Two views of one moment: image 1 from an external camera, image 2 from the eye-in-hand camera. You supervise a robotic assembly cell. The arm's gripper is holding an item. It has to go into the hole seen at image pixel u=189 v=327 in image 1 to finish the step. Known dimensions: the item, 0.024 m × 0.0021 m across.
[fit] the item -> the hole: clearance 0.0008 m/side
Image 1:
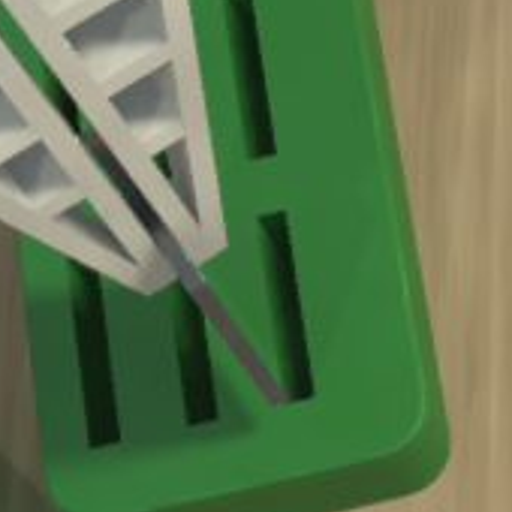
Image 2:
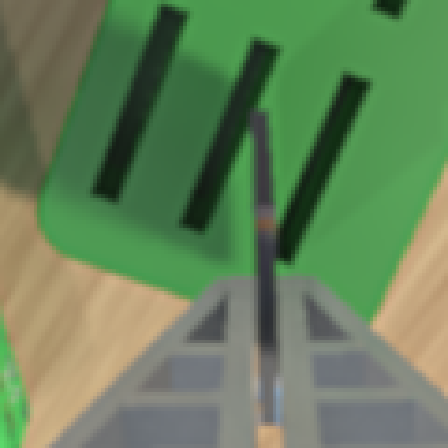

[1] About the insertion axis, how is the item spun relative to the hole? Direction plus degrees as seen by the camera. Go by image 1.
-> CCW 23°

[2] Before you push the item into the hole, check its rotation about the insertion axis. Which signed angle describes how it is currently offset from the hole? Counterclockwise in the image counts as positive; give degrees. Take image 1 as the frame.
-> +23°

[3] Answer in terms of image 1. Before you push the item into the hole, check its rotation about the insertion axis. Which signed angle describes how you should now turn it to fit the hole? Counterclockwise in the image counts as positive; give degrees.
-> -23°

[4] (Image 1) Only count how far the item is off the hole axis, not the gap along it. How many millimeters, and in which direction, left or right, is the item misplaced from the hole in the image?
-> 6.9 mm, right

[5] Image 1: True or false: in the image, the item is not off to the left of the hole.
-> True

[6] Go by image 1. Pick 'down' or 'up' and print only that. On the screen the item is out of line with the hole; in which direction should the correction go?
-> up
